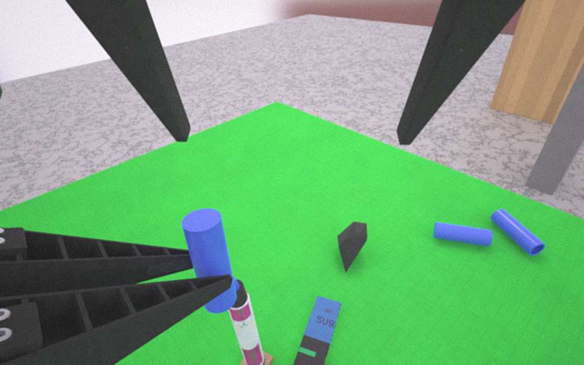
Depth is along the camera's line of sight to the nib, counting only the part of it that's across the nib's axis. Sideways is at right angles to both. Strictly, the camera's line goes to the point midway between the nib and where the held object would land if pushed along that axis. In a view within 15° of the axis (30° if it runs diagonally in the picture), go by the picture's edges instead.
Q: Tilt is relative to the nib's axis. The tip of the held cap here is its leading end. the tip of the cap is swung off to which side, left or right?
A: left
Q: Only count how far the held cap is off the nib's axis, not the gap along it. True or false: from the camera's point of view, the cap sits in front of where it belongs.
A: True
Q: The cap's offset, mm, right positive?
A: -9.4 mm
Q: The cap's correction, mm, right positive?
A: 9.4 mm
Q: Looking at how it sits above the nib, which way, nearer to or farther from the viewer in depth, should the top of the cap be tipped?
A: Toward the viewer
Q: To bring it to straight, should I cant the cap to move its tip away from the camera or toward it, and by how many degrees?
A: Tip away from the camera, 6°
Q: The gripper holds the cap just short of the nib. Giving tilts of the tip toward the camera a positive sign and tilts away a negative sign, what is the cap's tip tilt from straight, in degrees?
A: +6°
